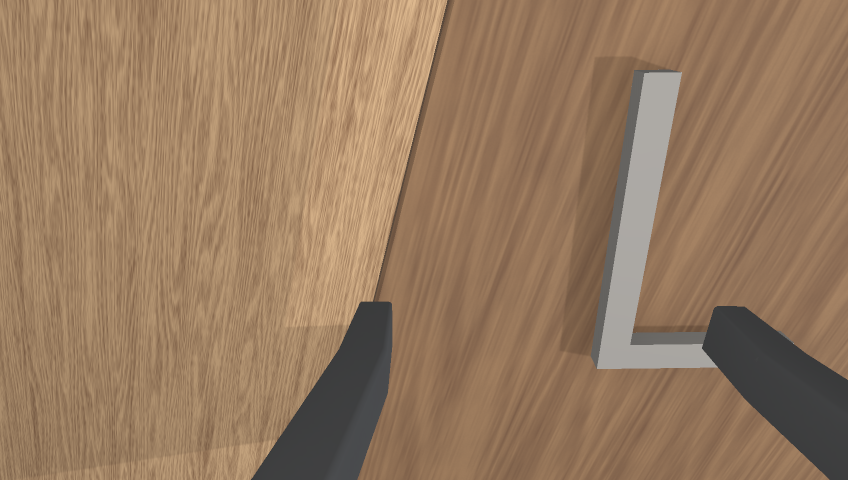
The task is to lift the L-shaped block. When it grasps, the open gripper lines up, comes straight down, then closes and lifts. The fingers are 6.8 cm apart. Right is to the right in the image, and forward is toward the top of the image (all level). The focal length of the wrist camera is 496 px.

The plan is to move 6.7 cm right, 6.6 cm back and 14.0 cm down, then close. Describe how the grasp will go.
It's held firmly, and lifts cleanly.

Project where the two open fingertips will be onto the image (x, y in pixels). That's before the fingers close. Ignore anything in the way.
(538, 278) and (667, 280)
